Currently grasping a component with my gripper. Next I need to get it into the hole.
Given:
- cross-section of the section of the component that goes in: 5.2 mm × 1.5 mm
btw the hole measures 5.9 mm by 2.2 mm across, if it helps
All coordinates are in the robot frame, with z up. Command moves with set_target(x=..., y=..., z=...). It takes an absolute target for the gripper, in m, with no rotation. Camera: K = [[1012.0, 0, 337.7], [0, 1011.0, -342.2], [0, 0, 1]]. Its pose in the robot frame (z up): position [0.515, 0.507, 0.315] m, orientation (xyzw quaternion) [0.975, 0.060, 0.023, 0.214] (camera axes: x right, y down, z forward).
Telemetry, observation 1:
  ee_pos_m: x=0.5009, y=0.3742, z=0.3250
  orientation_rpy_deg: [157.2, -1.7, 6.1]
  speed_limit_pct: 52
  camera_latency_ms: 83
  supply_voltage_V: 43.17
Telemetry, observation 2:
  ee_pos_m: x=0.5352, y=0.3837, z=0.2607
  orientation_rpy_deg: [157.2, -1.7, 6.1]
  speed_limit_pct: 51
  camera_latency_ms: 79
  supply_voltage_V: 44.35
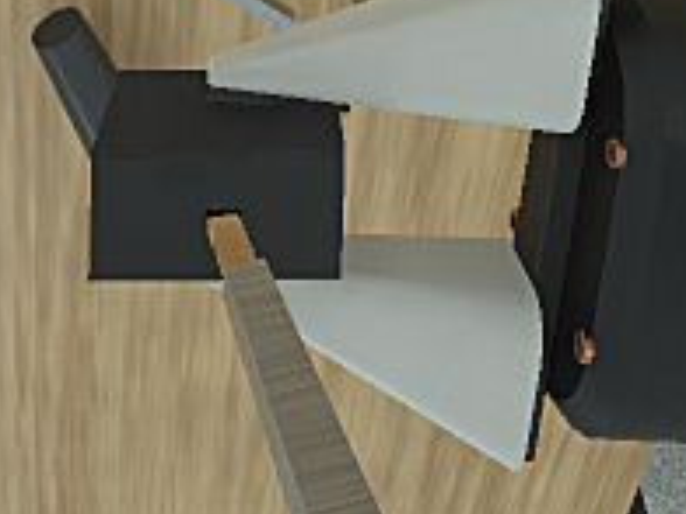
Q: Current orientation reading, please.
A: [157.2, -1.7, 6.1]

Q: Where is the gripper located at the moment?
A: x=0.5352, y=0.3837, z=0.2607

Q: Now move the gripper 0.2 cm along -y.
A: set_target(x=0.5352, y=0.3817, z=0.2607)

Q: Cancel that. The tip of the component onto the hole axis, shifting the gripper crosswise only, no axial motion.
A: set_target(x=0.5355, y=0.3802, z=0.2622)
